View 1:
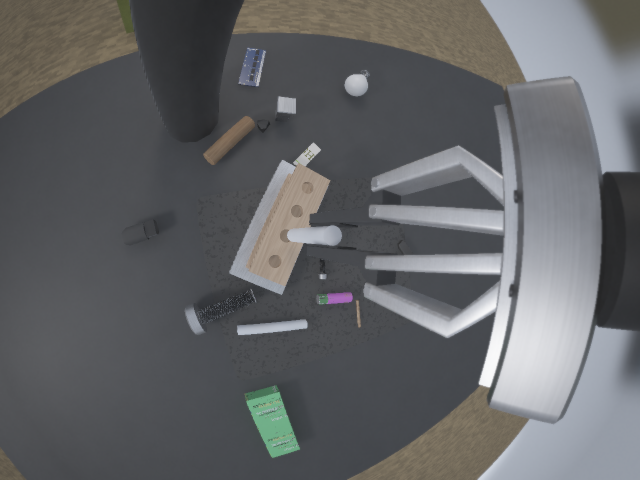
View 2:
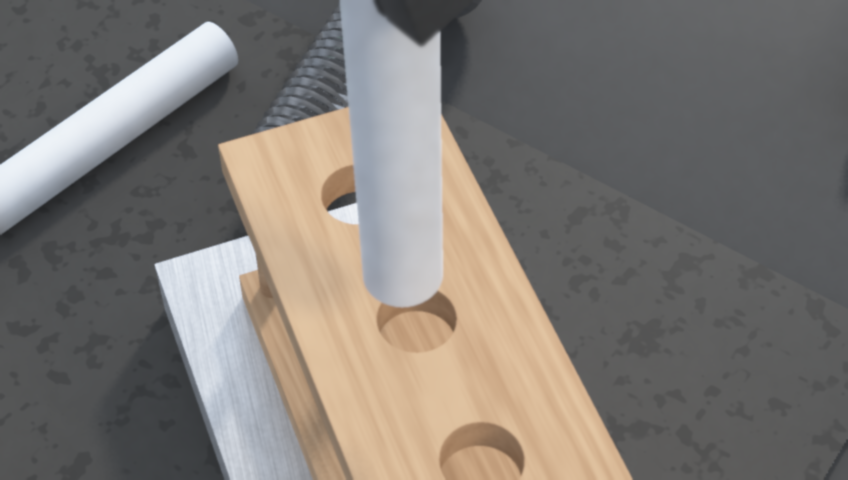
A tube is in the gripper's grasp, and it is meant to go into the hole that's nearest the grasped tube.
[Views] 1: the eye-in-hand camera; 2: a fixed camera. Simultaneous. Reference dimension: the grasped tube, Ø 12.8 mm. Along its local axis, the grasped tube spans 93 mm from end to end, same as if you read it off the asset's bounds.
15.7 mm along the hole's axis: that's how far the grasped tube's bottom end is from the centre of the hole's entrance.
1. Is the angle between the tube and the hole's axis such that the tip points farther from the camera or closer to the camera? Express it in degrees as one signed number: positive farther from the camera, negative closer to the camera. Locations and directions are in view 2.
-1

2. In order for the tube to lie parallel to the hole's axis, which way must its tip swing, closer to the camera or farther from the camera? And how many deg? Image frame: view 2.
Farther, 1 degree

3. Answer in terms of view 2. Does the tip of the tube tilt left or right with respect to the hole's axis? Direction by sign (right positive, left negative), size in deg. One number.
1

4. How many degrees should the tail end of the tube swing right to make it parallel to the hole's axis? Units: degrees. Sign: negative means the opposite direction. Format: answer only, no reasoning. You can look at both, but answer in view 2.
1

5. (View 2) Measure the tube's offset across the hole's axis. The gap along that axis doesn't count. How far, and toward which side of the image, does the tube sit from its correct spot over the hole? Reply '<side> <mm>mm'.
left 2.2mm

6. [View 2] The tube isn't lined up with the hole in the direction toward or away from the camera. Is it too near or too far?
Too near

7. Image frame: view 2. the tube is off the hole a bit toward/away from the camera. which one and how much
toward, 2.5 mm
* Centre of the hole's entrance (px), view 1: (286, 235)
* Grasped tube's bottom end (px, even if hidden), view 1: (293, 235)
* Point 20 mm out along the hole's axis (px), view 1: (291, 235)
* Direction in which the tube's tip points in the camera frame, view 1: [-0.37, -0.02, 0.93]
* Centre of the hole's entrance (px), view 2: (416, 318)
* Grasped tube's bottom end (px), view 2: (403, 277)
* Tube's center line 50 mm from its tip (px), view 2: (392, 58)
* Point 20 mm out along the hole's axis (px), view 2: (416, 249)
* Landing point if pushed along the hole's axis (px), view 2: (403, 331)
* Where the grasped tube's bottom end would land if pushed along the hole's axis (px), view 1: (289, 235)

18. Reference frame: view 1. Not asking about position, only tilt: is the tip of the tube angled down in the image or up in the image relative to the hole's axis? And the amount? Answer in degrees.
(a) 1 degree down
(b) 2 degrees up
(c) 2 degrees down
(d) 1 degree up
b

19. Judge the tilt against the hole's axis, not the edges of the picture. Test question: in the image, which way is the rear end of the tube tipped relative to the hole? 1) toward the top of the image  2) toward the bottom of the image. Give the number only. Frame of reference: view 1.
2

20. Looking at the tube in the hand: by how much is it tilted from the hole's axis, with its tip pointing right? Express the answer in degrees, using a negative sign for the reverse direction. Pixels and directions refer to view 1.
0
